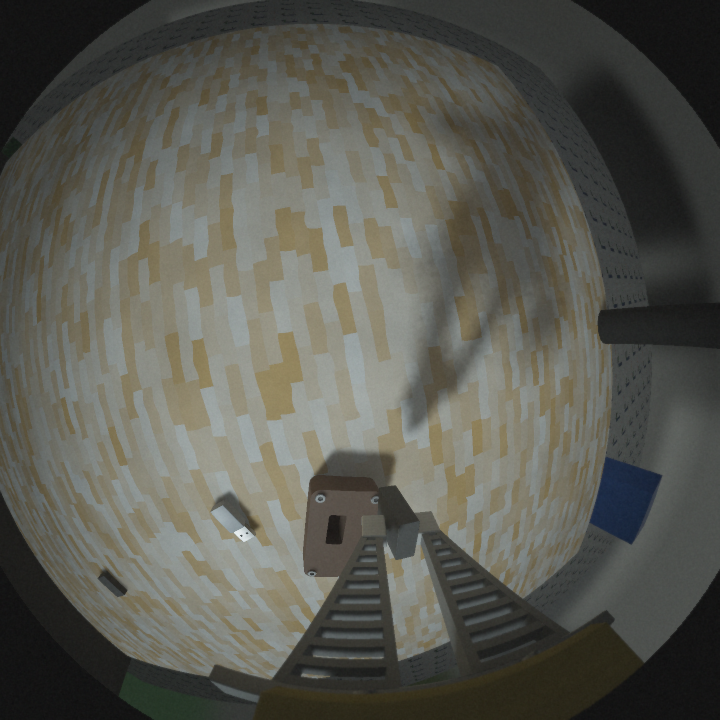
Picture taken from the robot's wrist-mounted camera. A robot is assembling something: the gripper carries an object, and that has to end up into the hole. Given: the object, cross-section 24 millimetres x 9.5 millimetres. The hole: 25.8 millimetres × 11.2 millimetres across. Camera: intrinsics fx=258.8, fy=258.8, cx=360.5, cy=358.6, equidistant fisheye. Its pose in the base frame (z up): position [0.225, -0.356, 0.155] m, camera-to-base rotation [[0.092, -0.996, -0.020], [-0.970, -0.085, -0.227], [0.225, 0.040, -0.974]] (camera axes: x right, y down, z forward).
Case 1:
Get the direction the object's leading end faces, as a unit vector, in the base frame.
[0.06, 0.00, -1.00]
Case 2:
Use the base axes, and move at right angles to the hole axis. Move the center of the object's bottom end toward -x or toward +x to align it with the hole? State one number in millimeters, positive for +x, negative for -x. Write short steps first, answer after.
Move to the right ≈ -33.0 mm, along [0.36, -0.93, 0.00]
Move further from the camera ≈ 25.3 mm, along [-0.93, -0.36, 0.00]
x: -33.0 × 0.36 + 25.3 × -0.93 = -35.4 mm
Answer: -35.4
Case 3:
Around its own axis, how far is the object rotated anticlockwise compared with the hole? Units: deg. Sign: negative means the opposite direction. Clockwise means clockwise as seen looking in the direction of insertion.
10
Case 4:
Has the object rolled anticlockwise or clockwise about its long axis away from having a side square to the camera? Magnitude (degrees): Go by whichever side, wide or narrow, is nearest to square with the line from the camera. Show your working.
Across its leading end, its midline runs from [377, 505] to [394, 502]
Square to the camera, that would run from [378, 508] to [394, 500]
So it's rolled about 23° clockwise
Answer: 23° clockwise
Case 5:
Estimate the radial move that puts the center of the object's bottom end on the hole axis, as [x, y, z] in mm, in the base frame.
[-35.4, 21.8, 0.0]
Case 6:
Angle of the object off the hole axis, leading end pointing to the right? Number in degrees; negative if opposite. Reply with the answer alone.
1
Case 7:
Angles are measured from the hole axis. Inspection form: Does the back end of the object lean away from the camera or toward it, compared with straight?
The back end leans 3° away from the camera.
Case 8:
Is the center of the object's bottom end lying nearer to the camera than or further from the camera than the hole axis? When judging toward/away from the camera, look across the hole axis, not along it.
Nearer
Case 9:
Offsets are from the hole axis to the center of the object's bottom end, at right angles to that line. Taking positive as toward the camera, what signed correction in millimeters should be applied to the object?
-25.3 mm
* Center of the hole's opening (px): [335, 530]
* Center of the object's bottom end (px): [386, 504]
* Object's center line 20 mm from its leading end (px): [399, 527]
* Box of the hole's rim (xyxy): [325, 515, 347, 544]
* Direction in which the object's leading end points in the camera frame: [-0.22, -0.10, 0.97]
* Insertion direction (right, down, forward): [-0.22, -0.04, 0.97]
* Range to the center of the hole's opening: 17.8 cm
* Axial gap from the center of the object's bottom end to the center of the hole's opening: 22.6 mm
